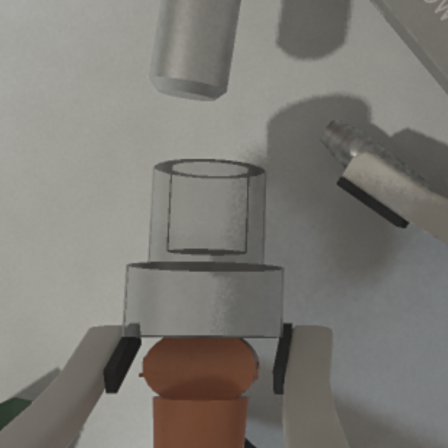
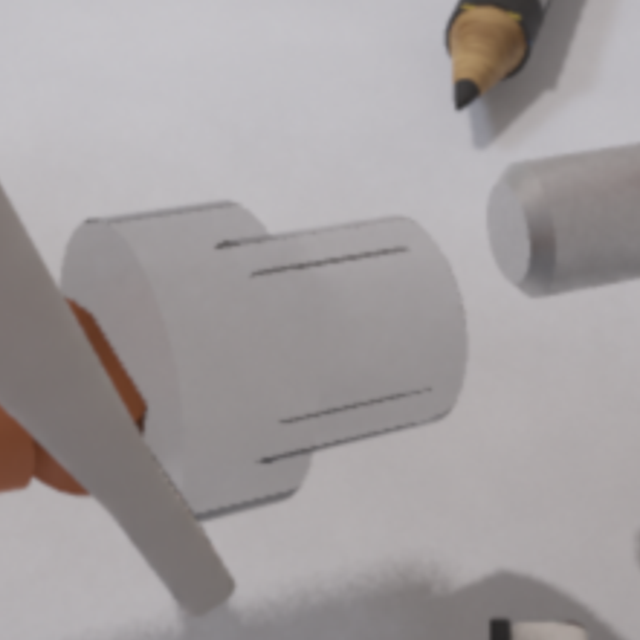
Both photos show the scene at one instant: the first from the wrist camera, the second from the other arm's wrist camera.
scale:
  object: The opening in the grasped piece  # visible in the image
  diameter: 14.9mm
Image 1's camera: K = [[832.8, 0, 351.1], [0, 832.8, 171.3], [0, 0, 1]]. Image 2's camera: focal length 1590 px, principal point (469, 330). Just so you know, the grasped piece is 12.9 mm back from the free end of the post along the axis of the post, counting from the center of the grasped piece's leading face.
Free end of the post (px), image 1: (186, 95)
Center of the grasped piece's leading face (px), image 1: (210, 169)
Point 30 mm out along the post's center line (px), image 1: (161, 254)
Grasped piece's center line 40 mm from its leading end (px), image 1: (201, 384)
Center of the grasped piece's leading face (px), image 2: (410, 319)
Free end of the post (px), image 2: (507, 233)
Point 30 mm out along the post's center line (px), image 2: (231, 281)
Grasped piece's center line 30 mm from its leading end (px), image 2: (131, 375)
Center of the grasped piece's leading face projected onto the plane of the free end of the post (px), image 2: (524, 297)
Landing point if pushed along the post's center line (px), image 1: (220, 103)

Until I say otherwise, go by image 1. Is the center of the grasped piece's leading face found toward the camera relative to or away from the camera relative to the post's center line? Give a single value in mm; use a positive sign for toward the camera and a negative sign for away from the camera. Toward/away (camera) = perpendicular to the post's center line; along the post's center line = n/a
-2.8

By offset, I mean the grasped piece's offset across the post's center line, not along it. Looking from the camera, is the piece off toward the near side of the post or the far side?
Far side

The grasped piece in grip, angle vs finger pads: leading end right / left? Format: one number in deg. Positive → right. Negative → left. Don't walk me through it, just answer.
1

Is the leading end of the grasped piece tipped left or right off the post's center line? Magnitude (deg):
Left, 6 degrees

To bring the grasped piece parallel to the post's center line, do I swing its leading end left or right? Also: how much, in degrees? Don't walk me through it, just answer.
Right, 6 degrees

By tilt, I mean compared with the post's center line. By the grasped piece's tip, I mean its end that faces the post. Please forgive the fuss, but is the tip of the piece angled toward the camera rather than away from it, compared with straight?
No
